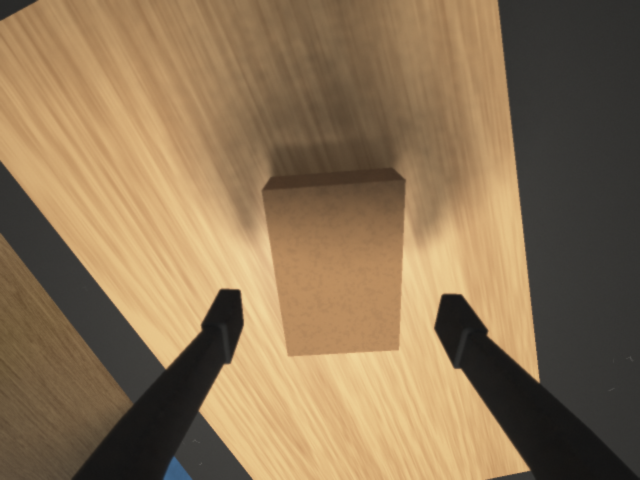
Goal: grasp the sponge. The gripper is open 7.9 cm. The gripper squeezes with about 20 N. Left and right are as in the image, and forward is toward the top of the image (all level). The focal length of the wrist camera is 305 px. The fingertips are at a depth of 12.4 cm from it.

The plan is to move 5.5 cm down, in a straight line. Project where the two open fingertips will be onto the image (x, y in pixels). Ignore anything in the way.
(265, 248) and (403, 251)

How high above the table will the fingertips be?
-0.7 cm

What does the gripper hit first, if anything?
The table

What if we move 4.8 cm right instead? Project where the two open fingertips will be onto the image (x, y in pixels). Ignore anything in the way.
(361, 307) and (555, 311)

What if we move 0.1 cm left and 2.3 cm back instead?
(246, 350) and (427, 353)
